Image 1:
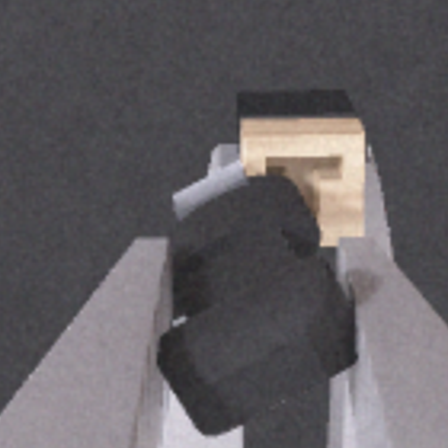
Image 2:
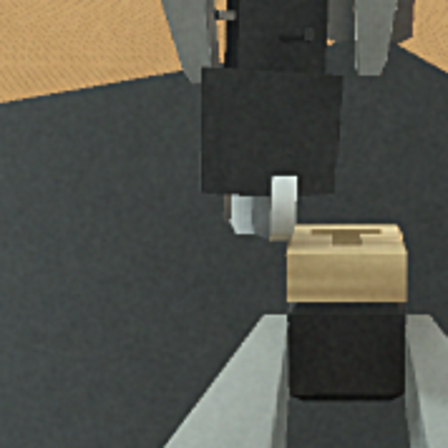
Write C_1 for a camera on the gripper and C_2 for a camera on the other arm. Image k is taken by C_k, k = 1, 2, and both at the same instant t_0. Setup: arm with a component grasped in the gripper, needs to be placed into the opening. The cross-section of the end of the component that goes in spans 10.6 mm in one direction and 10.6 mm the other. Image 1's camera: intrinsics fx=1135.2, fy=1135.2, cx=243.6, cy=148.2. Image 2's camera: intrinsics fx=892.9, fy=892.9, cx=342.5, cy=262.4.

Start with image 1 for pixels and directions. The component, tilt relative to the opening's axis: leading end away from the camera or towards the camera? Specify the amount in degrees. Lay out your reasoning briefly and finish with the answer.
If it were straight, the component would be seen about 23° from end-on
It's seen about 20° from end-on
Its tail end leans 23 - 20 = 3° towards the camera, so its leading end points away from the camera
Answer: away, 3°
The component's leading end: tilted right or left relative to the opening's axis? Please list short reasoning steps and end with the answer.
Leading end at [222, 204]
50 mm back along its center line: [266, 366]
If it were straight, that would be at [237, 393]
The difference has a component of 33.8 px right
At about 9.9 px/mm, that's 33.8 / 9.9 = 3.4 mm
Its tail end leans asin(3.4 / 50) = 4° that way, so its leading end points left
Answer: left
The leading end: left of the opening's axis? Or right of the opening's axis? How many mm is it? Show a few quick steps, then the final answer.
Leading end at [222, 204], opening at [304, 192]
Gap along the axis ≈ 0.6 mm
Pushed straight in, it lands at [222, 203]
Its miss has a component of 82.4 px left
Scale that way ≈ 6.98 px/mm
Offset = 82.4 / 6.98 = 11.8 mm
Answer: left, 11.8 mm
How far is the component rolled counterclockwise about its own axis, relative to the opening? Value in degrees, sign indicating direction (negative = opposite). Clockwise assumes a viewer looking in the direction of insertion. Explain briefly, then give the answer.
Across its leading end, its midline runs from [195, 219] to [250, 190]
Matched to the opening, that would run from [191, 206] to [253, 203]
So it's rolled about 27° counterclockwise
Answer: 27
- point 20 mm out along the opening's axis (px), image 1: [319, 251]
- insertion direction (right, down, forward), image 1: [-0.05, -0.34, 0.94]
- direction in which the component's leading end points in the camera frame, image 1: [-0.11, -0.28, 0.95]
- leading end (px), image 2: [268, 235]
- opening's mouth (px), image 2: [346, 237]
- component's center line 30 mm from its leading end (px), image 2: [276, 29]
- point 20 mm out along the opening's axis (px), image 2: [345, 104]
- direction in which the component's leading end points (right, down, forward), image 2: [-0.06, 0.98, 0.20]
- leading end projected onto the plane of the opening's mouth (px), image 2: [268, 239]
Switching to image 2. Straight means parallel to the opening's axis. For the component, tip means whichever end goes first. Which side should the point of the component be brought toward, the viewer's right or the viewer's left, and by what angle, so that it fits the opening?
The viewer's right, 4°
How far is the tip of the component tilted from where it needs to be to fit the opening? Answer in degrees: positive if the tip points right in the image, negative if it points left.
-4°
